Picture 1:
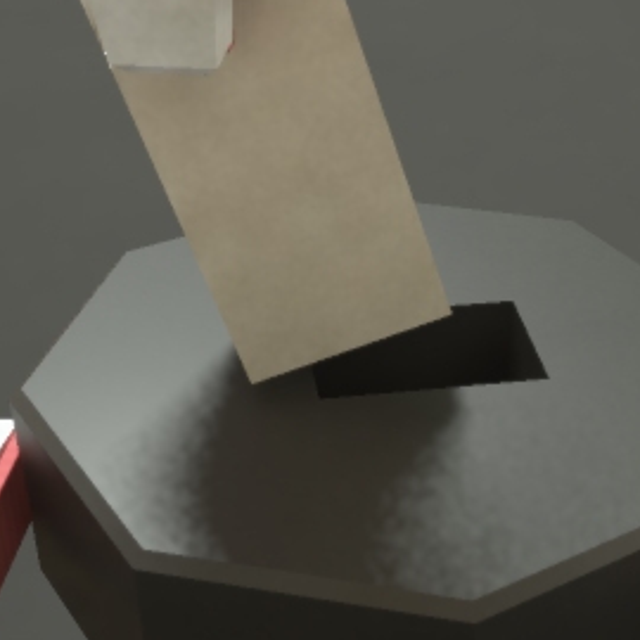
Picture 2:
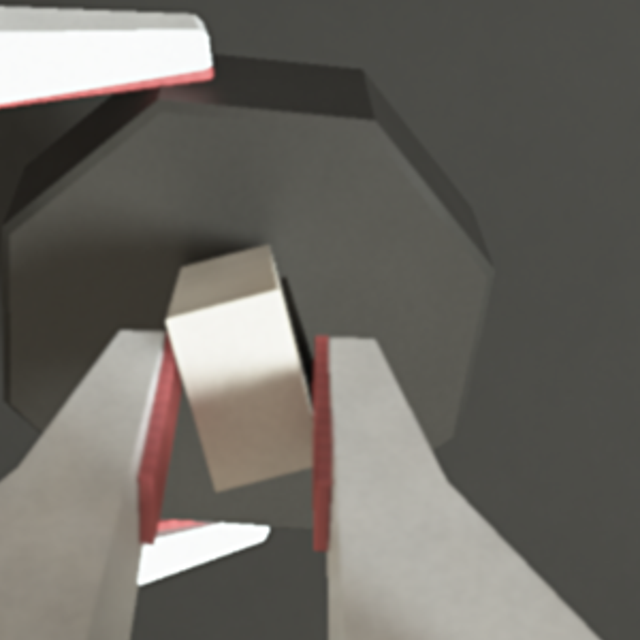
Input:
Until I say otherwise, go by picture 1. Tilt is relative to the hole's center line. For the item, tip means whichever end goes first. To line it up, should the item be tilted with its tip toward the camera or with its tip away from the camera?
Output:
Tilt it 3.0° with its tip away from the camera.

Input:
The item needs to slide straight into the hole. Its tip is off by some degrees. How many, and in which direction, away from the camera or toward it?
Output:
3.0 degrees, toward the camera.

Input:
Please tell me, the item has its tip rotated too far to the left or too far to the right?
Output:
Too far to the right.

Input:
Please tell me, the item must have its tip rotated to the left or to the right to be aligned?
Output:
To the left.

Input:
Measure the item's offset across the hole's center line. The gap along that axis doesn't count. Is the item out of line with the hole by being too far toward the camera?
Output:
Yes

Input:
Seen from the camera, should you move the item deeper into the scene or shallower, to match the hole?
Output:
Deeper

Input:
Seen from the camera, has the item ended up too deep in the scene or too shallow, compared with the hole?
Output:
Too shallow

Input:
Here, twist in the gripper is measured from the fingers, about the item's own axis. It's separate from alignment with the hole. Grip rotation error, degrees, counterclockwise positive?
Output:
+16.5°

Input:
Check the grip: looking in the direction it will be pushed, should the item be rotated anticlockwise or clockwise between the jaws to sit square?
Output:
It should be rotated clockwise between the jaws.

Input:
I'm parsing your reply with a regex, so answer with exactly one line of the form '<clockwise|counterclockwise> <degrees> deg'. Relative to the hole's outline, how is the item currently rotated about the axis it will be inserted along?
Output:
clockwise 2.2 deg

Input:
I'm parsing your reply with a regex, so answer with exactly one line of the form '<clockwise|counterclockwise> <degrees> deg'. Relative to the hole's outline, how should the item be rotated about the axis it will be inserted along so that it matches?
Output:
counterclockwise 2.2 deg

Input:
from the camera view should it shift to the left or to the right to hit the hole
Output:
to the right

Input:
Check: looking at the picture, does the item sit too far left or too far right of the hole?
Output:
Too far left
